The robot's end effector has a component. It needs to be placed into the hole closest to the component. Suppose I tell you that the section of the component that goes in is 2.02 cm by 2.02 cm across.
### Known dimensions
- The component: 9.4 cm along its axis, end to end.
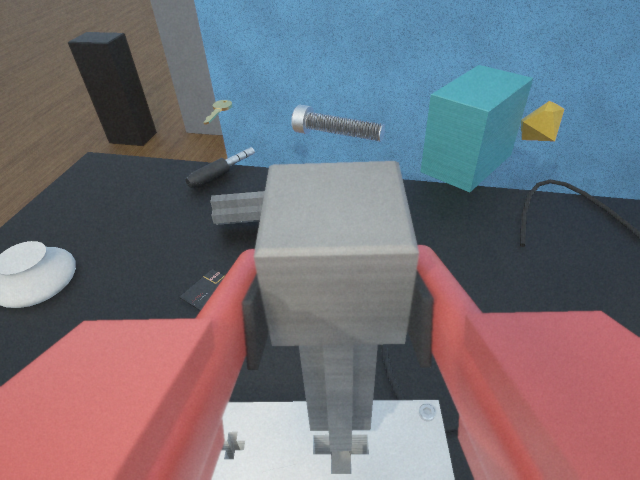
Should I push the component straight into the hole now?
Yes. It's lined up and straight, so slide it straight in.
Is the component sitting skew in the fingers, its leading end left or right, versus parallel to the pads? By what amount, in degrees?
0.0°
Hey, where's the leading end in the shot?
(340,420)
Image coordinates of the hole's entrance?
(340,444)
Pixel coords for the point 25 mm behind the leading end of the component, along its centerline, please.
(339,382)
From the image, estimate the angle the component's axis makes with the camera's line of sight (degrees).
24.8
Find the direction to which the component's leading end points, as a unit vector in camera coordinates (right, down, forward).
[0.04, 0.73, 0.68]
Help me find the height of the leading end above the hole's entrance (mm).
18.8
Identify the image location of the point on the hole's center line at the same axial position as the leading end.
(340,420)
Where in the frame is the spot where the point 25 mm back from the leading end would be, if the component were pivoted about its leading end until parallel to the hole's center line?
(339,382)
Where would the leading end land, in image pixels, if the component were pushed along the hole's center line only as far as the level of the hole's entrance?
(340,444)
